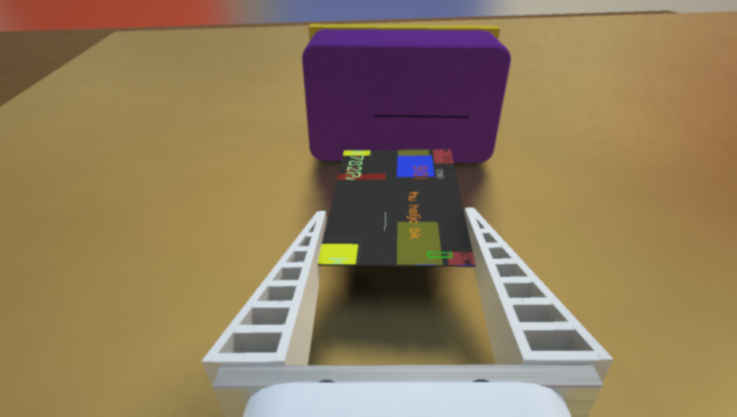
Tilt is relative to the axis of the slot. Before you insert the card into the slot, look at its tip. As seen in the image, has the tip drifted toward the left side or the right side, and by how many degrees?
The right side, 2 degrees
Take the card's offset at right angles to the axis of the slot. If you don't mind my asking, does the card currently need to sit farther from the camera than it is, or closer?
closer
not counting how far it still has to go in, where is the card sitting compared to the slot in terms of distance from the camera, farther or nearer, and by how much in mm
farther, 2.5 mm
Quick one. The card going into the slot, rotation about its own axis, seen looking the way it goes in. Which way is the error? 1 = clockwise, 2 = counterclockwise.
2
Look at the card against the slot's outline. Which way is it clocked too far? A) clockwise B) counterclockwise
B
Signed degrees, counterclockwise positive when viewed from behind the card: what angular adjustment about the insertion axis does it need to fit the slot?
-3
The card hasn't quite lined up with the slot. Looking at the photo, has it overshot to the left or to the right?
It has overshot to the left.
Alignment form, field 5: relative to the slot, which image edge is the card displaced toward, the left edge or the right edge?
Left edge
